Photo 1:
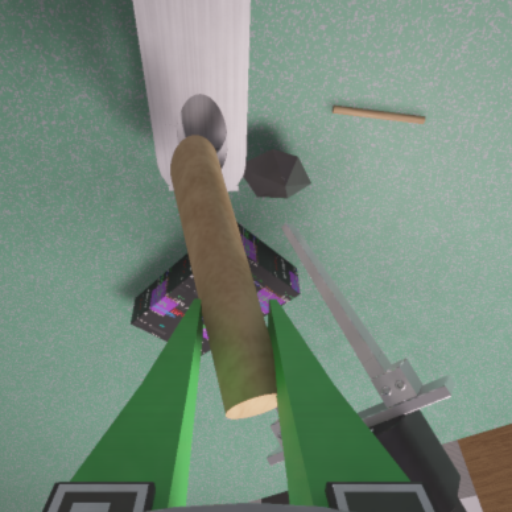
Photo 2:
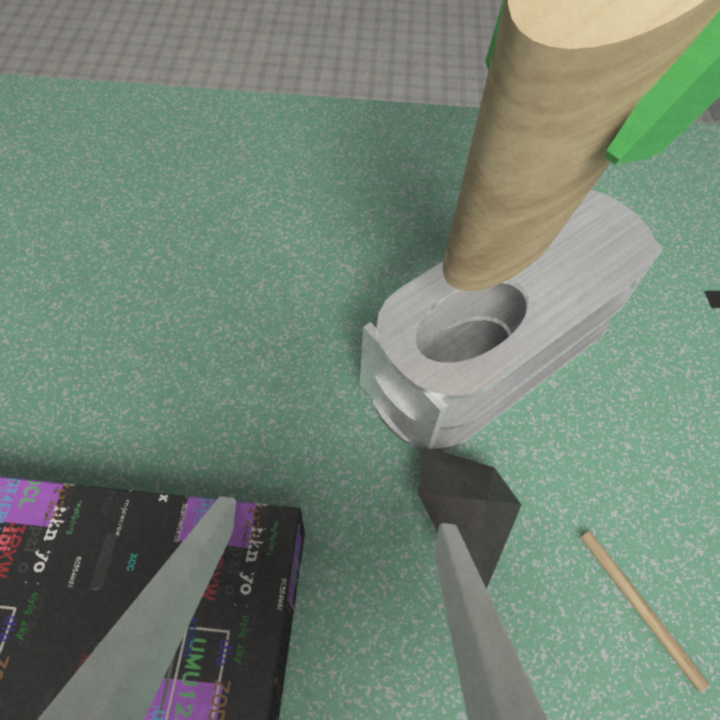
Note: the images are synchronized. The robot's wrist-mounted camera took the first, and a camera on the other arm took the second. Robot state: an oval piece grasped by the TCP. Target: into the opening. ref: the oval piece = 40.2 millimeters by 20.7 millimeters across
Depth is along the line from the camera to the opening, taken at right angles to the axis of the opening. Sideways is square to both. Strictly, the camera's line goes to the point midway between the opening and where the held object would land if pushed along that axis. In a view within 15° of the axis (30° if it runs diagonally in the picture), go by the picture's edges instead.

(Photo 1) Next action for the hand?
Tilt the oval piece's rear end 16° to the left and 15° toward the viewer, pivoting on its tip. Shift the oval piece 2.2 mm to the right and 4.1 mm away from the viewer. Then slide it straight in.
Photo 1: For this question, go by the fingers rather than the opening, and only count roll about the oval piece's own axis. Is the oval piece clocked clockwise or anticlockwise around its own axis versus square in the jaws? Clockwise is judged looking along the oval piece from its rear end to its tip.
clockwise
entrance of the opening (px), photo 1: (202, 141)
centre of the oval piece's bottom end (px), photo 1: (194, 172)
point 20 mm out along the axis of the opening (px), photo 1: (200, 164)
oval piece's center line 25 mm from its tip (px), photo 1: (207, 221)
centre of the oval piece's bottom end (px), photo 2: (504, 238)
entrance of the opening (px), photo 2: (473, 318)
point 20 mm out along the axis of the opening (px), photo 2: (486, 279)
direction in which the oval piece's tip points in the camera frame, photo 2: [0.06, 0.16, 0.99]
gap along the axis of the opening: 33.4 mm
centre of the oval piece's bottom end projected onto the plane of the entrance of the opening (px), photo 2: (480, 308)
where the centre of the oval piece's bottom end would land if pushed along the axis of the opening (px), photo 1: (198, 132)
